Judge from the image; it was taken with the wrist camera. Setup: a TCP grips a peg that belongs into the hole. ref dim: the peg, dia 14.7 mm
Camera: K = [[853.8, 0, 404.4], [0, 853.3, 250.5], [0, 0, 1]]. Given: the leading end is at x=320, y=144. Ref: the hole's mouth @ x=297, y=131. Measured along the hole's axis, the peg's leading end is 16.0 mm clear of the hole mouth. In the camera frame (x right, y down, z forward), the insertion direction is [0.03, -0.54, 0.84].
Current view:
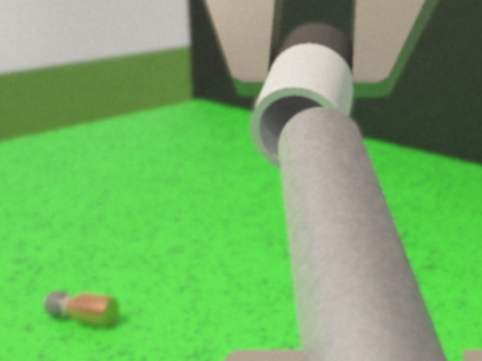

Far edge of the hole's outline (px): x=288, y=164
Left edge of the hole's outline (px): x=259, y=120
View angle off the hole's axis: 26.4°
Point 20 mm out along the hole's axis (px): x=282, y=179
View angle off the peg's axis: 19.7°
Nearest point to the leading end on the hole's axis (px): x=285, y=169
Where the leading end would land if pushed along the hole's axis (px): x=329, y=107
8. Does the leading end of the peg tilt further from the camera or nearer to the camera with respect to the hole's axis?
Further
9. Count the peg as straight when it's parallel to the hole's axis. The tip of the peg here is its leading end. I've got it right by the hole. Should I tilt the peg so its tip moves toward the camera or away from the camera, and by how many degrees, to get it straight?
Tip toward the camera, 9.5°
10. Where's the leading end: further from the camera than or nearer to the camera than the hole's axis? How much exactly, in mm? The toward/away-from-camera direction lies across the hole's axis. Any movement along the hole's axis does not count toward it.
Nearer, 6.8 mm
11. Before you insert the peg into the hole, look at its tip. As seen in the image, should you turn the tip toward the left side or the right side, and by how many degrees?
The right side, 8.7 degrees
